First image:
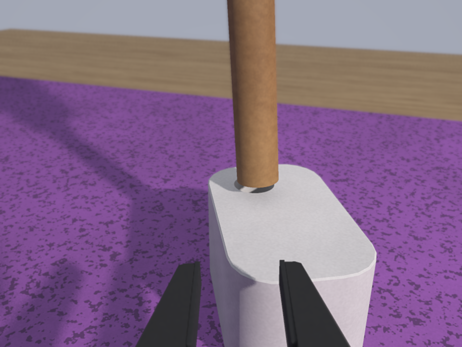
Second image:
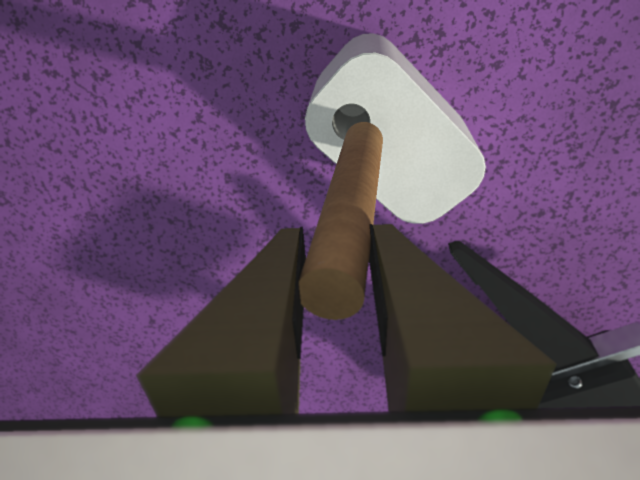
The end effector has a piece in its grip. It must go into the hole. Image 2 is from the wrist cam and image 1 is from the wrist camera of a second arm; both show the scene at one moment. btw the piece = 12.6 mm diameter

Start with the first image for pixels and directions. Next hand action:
Tilt the piece's rear end 3 deg to the right and 3 deg nearer to the camera, pivoting on its tip. Shift the piece 0.001 m to the left and 0.006 m further from the camera. Then slide it straight in.
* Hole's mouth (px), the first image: x=254, y=184
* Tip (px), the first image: x=257, y=179
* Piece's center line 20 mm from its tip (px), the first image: x=255, y=115
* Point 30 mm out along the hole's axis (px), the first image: x=256, y=91
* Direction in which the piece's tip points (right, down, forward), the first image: [0.06, 0.93, 0.37]
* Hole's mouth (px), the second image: x=351, y=122
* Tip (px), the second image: x=363, y=140
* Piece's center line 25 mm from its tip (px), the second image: x=356, y=173
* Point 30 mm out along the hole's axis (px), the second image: x=348, y=160
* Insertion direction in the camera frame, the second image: [0.09, -0.58, 0.81]
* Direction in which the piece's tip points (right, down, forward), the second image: [0.17, -0.57, 0.80]
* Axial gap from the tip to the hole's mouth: 0.005 m
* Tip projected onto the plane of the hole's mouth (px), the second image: x=363, y=135
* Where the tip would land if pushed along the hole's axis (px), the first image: x=257, y=192
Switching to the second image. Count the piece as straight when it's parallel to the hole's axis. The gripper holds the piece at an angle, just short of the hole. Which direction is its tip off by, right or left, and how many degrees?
Right, 5 degrees
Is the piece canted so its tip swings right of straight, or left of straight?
Right
